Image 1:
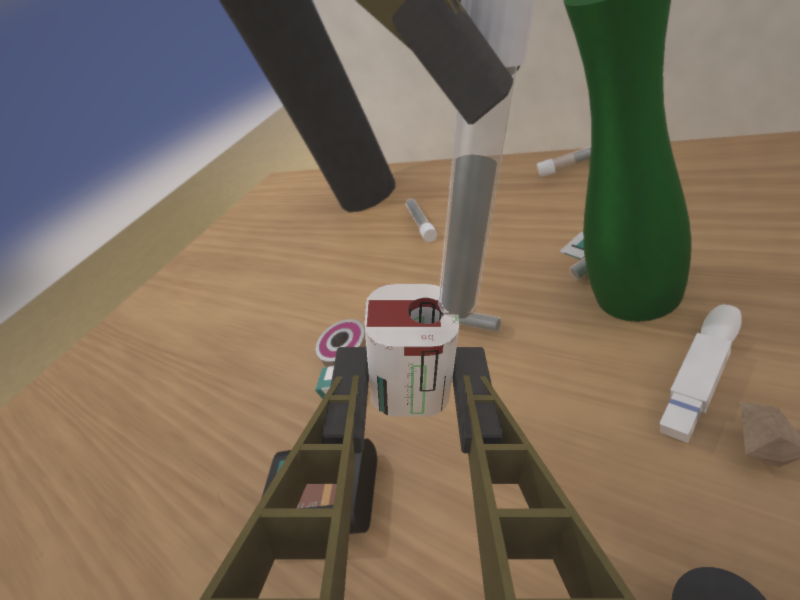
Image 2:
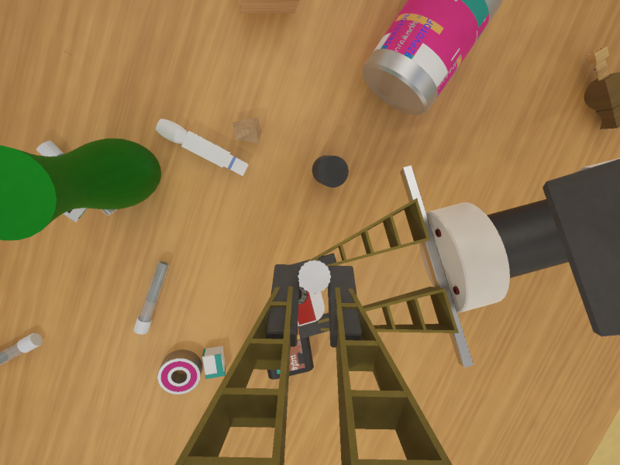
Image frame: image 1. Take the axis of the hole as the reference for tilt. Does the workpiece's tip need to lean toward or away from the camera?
It needs to lean away from the camera.
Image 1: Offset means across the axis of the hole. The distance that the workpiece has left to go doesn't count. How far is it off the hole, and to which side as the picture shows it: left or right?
7.6 mm to the right
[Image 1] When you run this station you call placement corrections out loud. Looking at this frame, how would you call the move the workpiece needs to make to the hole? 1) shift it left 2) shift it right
1
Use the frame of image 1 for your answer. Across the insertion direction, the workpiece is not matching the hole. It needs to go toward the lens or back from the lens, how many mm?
Back from the lens, 7.1 mm.
